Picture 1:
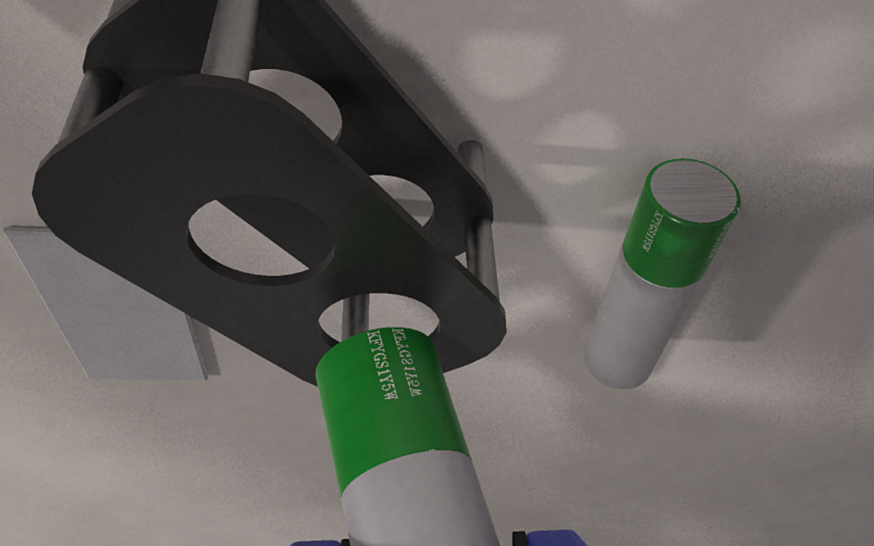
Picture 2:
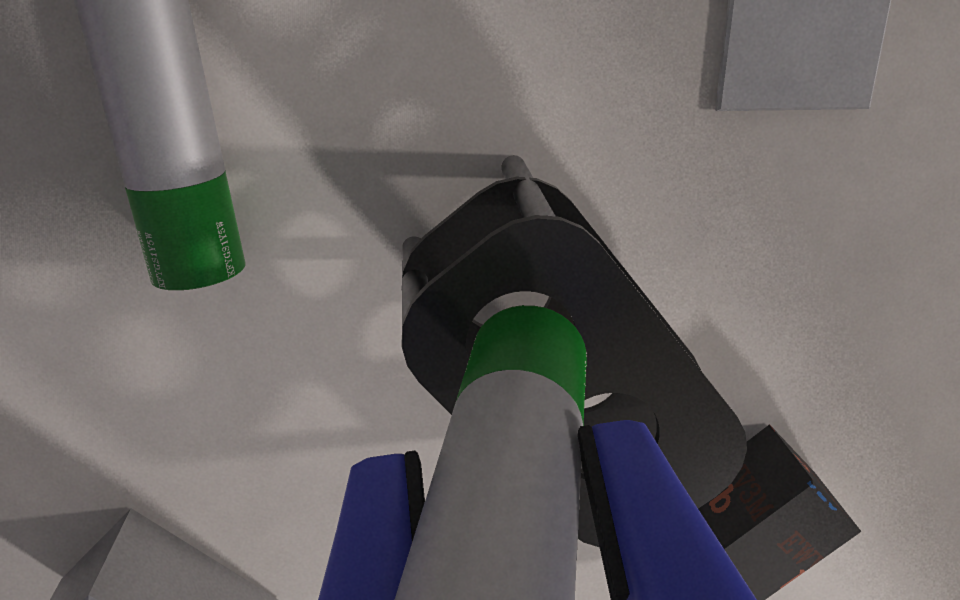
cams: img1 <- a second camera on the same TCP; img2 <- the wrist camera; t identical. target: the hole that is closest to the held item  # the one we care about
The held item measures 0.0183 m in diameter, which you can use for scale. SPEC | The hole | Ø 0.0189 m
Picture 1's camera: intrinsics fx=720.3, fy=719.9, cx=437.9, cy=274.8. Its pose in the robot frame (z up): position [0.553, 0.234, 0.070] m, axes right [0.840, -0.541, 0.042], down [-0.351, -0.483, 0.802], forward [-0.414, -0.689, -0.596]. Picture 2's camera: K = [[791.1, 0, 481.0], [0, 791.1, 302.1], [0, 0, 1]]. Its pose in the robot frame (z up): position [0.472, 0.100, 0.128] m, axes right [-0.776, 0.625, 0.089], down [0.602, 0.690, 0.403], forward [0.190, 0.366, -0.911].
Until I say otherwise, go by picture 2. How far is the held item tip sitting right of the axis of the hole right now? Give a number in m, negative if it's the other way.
0.0007

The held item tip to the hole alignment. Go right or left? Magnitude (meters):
0.0007 m left

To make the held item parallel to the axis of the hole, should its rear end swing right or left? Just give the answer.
right

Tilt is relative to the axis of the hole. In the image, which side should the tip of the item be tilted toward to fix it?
Left

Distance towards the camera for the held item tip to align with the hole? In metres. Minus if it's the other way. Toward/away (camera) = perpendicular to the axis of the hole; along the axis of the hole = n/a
-0.0005
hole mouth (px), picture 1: (379,328)
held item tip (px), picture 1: (375,361)
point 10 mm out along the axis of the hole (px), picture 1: (378,386)
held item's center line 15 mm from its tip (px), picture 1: (399,451)
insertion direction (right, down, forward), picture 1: [-0.04, -0.80, 0.60]
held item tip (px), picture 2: (529,354)
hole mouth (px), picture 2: (521,343)
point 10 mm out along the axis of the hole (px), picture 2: (530,371)
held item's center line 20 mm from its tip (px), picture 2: (516,426)
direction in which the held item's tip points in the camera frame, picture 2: [0.14, -0.44, 0.89]
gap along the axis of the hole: 0.0055 m
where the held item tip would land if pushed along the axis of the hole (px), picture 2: (524,339)
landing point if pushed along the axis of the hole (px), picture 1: (375,330)

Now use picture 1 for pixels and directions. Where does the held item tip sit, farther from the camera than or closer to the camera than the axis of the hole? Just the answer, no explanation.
farther

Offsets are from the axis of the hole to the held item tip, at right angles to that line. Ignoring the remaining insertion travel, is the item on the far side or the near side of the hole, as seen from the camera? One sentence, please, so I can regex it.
It is on the far side.
